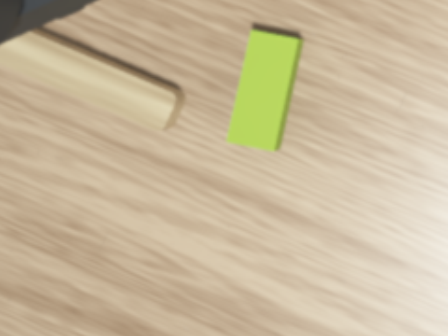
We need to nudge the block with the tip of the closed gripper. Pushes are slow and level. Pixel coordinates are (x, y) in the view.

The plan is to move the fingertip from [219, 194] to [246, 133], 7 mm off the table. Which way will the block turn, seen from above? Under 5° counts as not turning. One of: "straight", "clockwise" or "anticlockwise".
straight
